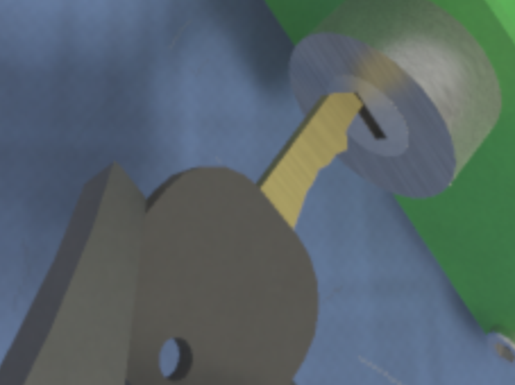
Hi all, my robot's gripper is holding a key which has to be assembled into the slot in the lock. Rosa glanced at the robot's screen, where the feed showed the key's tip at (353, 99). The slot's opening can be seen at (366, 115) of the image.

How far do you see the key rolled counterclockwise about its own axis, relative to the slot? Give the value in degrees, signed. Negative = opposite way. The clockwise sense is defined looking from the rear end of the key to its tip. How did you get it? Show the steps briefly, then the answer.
Across its tip, its midline runs from (348, 93) to (357, 105)
Matched to the slot, that would run from (348, 93) to (357, 105)
So it's rolled about 0°
Answer: 0
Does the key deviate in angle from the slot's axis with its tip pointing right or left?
Left
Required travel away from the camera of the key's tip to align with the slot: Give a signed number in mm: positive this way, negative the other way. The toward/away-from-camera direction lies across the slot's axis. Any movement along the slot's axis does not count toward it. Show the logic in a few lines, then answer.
Tip at (353, 99), slot at (366, 115)
Gap along the axis ≈ 0.3 mm
Pushed straight in, it lands at (354, 98)
Its miss has a component of 4.2 px toward the camera
Scale that way ≈ 4.17 px/mm
Offset = 4.2 / 4.17 = 1.0 mm
Answer: 1.0
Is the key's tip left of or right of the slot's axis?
Left
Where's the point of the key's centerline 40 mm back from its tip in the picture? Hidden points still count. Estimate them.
(169, 356)
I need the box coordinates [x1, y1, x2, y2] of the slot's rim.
[345, 91, 387, 139]
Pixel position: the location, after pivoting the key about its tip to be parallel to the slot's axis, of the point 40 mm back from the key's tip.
(141, 322)
